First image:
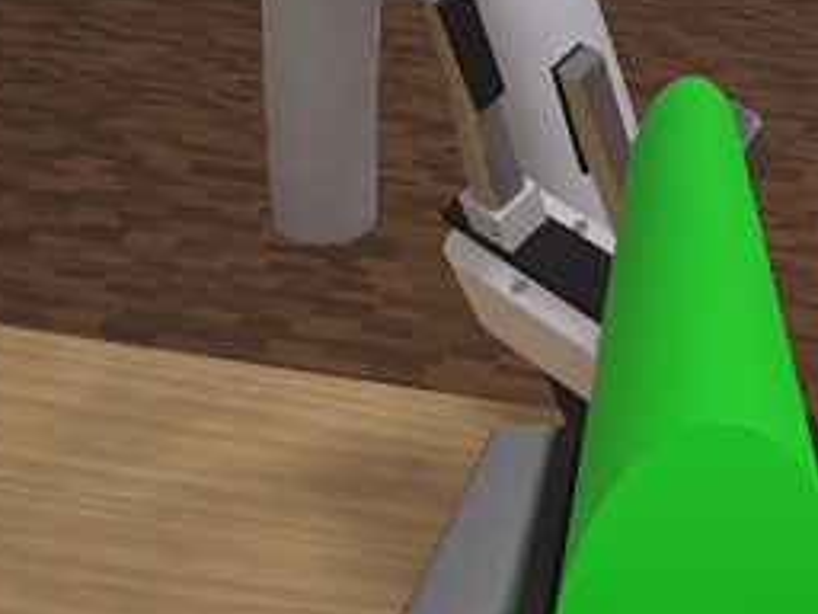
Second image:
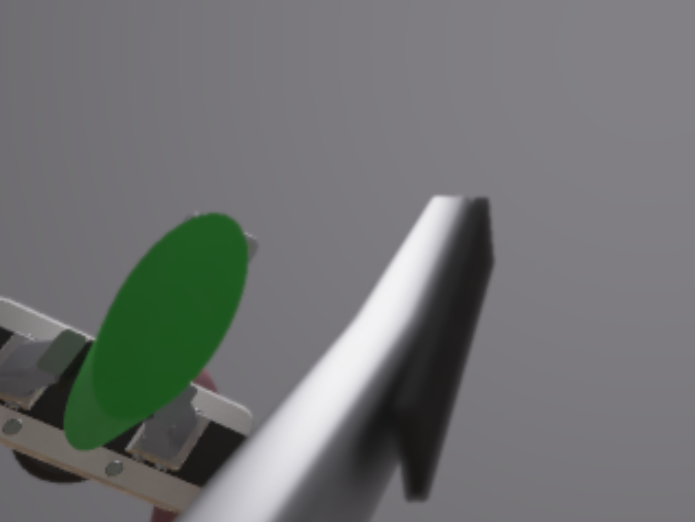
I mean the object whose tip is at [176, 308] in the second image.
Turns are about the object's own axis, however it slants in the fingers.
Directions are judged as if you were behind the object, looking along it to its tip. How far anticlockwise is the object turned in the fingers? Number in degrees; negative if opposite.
-9
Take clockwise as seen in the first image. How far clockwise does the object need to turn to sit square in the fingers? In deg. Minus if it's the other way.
-9
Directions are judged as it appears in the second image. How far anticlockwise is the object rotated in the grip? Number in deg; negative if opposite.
+9
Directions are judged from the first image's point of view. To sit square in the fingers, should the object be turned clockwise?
no
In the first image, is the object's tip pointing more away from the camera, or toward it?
away
